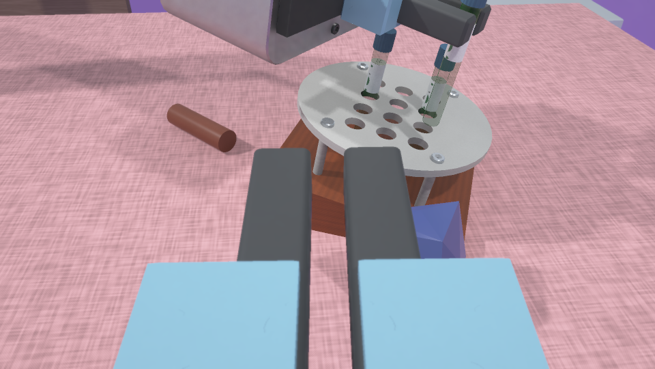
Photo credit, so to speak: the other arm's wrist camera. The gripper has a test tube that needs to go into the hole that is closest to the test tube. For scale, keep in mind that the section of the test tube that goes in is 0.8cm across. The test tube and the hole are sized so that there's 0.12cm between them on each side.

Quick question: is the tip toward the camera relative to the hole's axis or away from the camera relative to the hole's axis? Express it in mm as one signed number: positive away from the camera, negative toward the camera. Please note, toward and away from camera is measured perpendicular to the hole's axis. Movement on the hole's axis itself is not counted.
0.9
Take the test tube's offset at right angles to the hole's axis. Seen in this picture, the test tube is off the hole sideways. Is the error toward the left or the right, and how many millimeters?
Toward the right, 2.1 mm
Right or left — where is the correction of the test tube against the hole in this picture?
Left
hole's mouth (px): (417, 143)
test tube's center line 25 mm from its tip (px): (447, 74)
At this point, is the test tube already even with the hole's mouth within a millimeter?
no
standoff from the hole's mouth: 12.7 mm
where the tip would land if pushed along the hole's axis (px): (422, 144)
